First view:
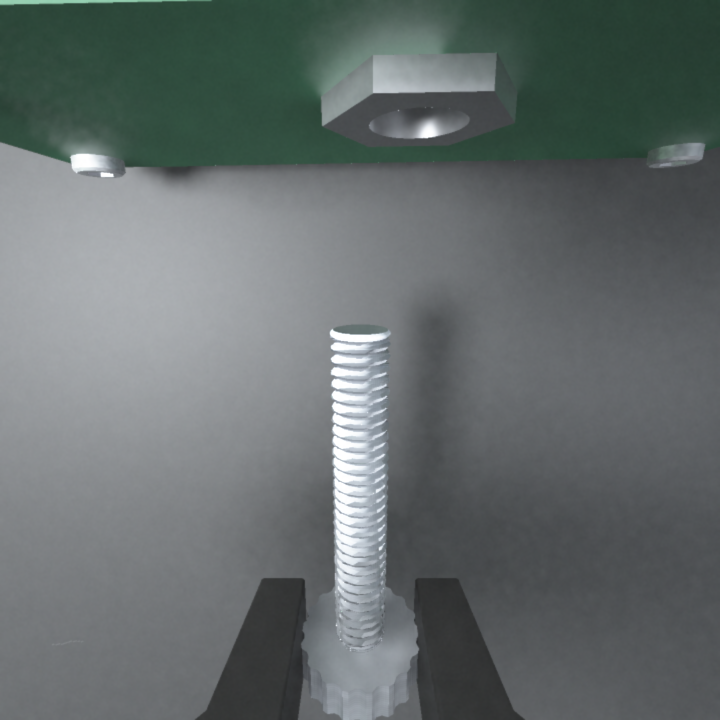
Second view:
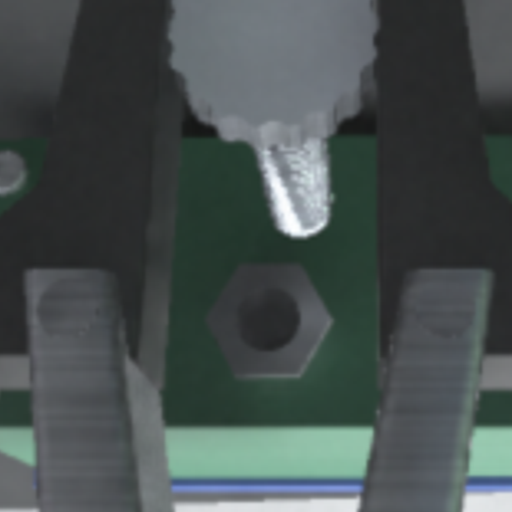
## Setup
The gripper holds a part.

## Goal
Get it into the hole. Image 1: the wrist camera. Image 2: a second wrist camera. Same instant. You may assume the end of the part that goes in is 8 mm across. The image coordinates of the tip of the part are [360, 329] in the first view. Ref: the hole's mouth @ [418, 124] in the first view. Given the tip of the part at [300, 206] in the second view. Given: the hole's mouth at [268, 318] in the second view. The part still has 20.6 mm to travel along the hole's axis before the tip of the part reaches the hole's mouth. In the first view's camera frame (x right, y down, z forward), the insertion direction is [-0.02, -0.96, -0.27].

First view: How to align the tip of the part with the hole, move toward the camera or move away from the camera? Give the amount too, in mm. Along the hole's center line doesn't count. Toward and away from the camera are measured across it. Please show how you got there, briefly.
The first view: tip at [360, 329], hole at [418, 124]
The second view: tip at [300, 206], hole at [268, 318]
Let g be the gap along the axis, d the offset away from the first view's camera, and s the offset to the right in the first view
s ≈ -6.1 mm
In the first view it looks 22.2 mm out along the axis: 0.97 g + 0.26 d + 0.02 s = 22.2
In the second view it looks 11.2 mm out along the axis: 0.22 g + 0.92 d + 0.33 s = 11.2
Solving: g = 20.5 mm, d = 9.5 mm
Answer: Toward, 9.5 mm

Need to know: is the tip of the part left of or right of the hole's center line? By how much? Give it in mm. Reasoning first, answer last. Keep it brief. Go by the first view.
Tip at [360, 329], hole at [418, 124]
Gap along the axis ≈ 20.6 mm
Pushed straight in, it lands at [357, 152]
Its miss has a component of 60.2 px left
Scale that way ≈ 9.8 px/mm
Offset = 60.2 / 9.8 = 6.1 mm
Answer: Left, 6.1 mm

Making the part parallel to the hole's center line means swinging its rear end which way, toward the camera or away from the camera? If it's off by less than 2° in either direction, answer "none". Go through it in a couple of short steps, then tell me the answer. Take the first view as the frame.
Tip at [360, 329]
50 mm back along its center line: [360, 631]
If it were straight, that would be at [365, 631]
The difference has a component of 0.3 px toward the camera
At about 5.76 px/mm, that's 0.3 / 5.76 = 0.1 mm
Its rear end leans asin(0.1 / 50) = 0° that way
Answer: none

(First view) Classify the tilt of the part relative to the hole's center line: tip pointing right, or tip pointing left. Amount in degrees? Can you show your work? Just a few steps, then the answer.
Tip at [360, 329]
50 mm back along its center line: [360, 631]
If it were straight, that would be at [365, 631]
The difference has a component of 5.1 px left
At about 6.14 px/mm, that's 5.1 / 6.14 = 0.8 mm
Its rear end leans asin(0.8 / 50) = 1° that way, so its tip points right
Answer: Right, 1°
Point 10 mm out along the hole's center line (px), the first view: [416, 240]
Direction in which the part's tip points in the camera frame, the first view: [0.00, -0.96, -0.27]
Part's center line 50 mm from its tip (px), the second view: [276, 51]
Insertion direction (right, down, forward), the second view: [0.02, 0.46, 0.89]
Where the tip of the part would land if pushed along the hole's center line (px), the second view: [309, 248]
